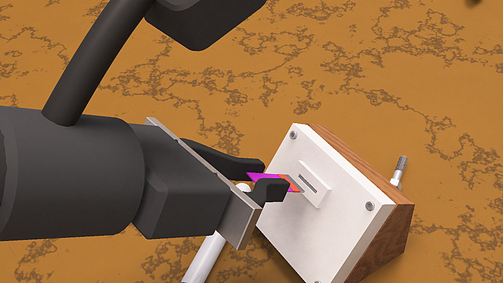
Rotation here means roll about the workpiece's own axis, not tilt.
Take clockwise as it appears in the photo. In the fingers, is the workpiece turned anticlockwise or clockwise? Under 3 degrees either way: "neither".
Clockwise
